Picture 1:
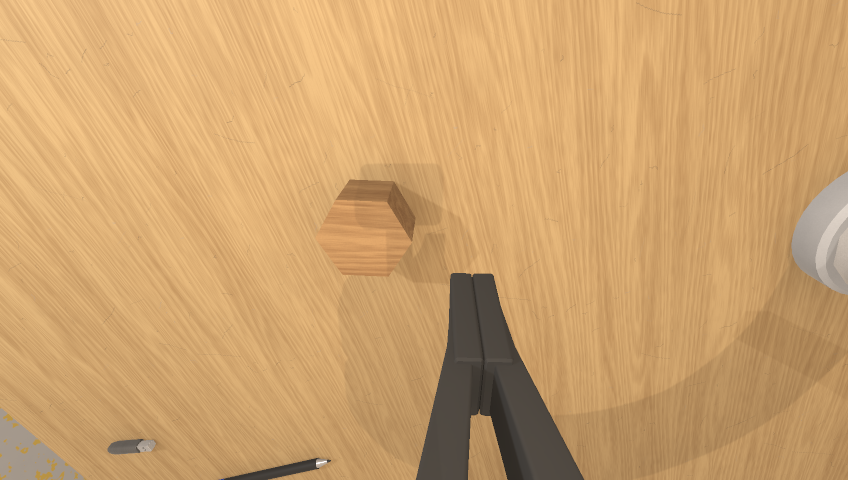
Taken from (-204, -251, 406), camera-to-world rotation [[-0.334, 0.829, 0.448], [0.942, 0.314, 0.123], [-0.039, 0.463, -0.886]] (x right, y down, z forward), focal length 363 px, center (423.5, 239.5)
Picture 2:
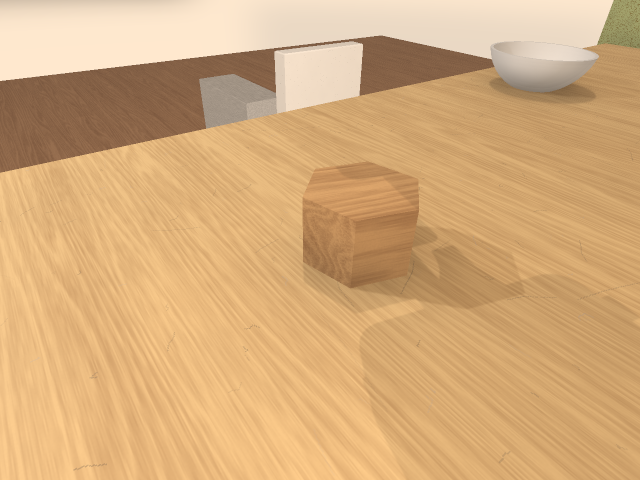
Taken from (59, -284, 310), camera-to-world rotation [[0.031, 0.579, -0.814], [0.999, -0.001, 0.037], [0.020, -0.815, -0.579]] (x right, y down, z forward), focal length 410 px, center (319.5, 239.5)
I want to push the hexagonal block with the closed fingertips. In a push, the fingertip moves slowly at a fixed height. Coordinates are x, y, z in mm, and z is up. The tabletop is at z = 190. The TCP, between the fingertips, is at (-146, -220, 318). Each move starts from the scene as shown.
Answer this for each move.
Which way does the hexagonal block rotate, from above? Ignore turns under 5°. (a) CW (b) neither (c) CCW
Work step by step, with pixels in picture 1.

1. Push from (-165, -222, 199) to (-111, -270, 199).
Center of mass: (368, 227)
Path: (463, 144) to (358, 199)
Looking along the push, its line passes 16 mm right of the center of mass.
Pushing on the right turns it counterclockwise.
Answer: c

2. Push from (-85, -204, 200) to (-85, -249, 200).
Center of mass: (368, 227)
Path: (443, 267) to (378, 245)
Looking along the push, its line passes 15 mm left of the center of mass.
Pushing on the left turns it clockwise.
Answer: a

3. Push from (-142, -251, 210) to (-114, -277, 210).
Center of mass: (368, 227)
Path: (400, 168) to (344, 198)
Looking along the push, its line passes 23 mm right of the center of mass.
Pushing on the right turns it counterclockwise.
Answer: c
